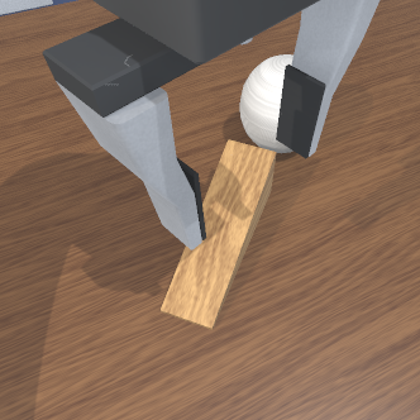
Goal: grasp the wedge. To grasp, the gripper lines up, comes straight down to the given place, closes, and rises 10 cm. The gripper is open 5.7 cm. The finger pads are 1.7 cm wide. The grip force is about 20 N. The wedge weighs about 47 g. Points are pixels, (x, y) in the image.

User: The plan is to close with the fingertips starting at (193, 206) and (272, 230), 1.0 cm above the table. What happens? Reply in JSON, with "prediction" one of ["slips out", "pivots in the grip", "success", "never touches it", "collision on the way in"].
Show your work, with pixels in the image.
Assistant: Way in: clear.
The fingers overlap it by 1.7 cm from their tips.
Width at the pads: 3.3 cm
Once gripped, the pads press on it head-on.
Weight: about 47 g
Center of mass: (230, 215), 0.1 cm horizontally from the middle of where it's gripped
The pads can hold that.
Answer: {"prediction": "success"}
